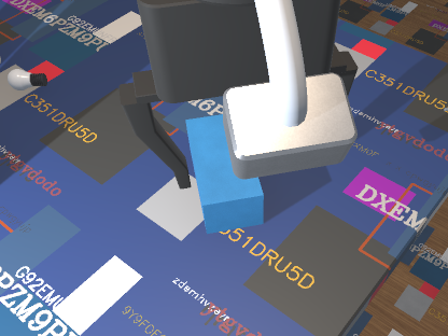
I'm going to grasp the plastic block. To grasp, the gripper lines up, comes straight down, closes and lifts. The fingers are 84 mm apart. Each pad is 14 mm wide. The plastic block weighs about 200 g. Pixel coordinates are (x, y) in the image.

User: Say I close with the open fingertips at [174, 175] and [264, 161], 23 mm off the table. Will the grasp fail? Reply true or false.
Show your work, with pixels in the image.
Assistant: Way in: clear.
The fingers overlap it by 17 mm from their tips.
Width at the pads: 51 mm
Once gripped, the pads press on it head-on.
Weight: about 200 g
Center of mass: [223, 170], 2 mm horizontally from the middle of where it's gripped
The pads can hold that.
Answer: false
